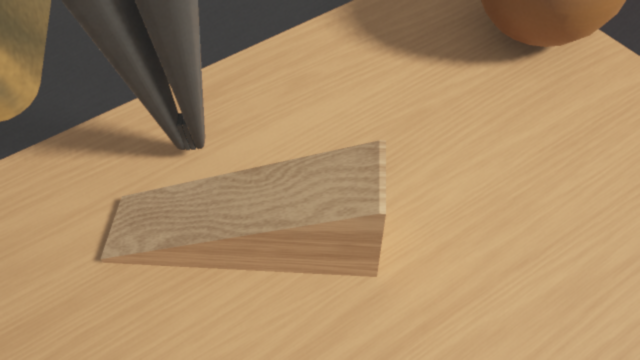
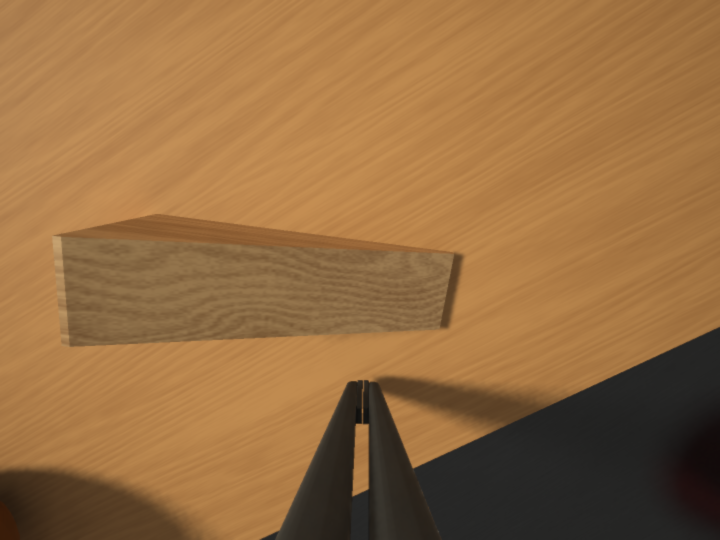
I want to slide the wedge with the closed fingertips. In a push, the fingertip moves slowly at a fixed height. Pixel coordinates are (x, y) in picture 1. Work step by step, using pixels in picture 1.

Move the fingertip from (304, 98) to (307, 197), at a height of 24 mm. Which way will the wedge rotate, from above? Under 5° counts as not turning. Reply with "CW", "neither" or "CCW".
Center of mass: (278, 218)
Looking along the push, its line passes 11 mm left of the center of mass.
Pushing on the left turns it clockwise.
Answer: CW
